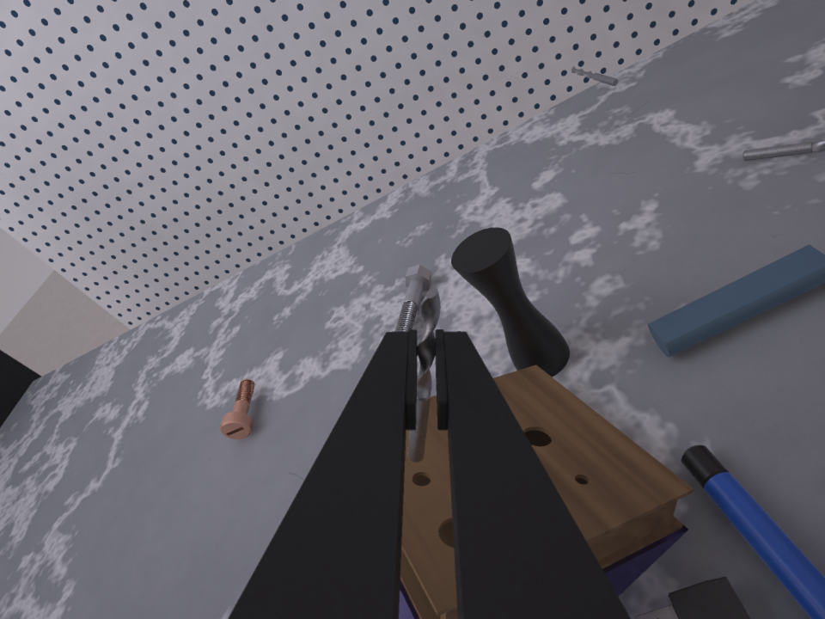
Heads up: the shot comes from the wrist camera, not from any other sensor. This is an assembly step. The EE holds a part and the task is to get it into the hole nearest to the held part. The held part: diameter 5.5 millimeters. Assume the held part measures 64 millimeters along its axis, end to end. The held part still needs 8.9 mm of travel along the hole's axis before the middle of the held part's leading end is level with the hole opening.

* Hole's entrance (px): x=421, y=478
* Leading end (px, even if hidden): x=415, y=456
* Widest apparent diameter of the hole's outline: 19 px
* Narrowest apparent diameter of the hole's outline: 14 px
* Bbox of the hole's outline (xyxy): [411, 471, 431, 486]
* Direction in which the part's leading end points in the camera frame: [-0.06, 0.81, 0.59]
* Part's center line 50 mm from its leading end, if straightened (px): x=412, y=320
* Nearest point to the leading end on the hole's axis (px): x=421, y=458
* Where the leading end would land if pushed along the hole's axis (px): x=416, y=476
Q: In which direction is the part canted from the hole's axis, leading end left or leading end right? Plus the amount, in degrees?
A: Left, 4 degrees
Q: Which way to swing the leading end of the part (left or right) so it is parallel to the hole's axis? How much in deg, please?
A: Right, 4 degrees
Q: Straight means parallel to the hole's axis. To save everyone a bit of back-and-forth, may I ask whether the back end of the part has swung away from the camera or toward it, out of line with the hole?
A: Toward
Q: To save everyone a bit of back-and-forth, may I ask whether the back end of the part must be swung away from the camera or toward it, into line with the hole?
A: Away
